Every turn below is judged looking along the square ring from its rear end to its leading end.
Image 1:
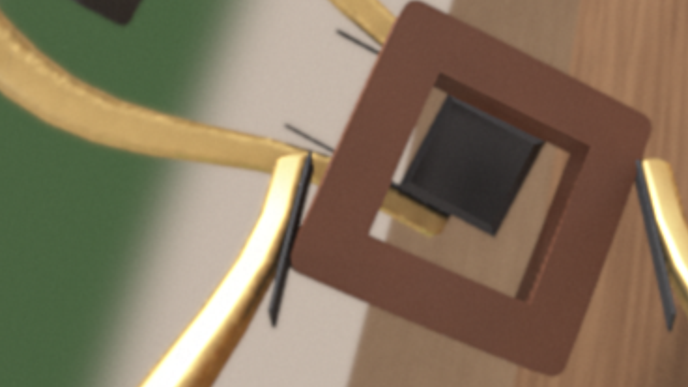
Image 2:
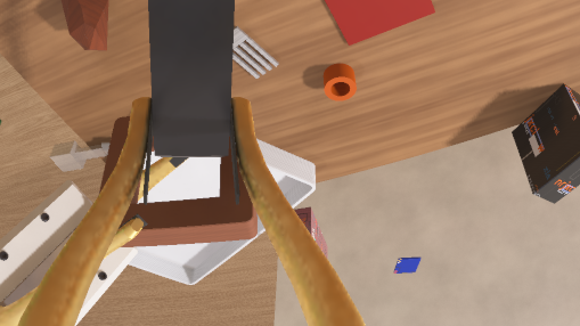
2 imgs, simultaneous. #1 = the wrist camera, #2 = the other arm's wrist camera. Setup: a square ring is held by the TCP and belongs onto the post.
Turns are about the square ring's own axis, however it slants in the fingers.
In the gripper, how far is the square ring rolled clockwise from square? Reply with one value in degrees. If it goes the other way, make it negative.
+22
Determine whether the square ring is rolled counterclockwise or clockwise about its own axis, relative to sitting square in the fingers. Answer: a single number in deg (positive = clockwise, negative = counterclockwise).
+22
